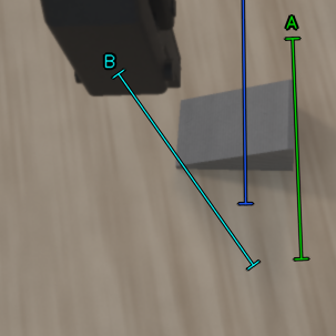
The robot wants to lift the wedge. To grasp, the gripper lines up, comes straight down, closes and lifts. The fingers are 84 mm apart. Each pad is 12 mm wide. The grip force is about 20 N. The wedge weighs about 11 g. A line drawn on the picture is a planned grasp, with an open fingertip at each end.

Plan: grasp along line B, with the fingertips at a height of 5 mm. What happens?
It slips out of the fingers as they lift.
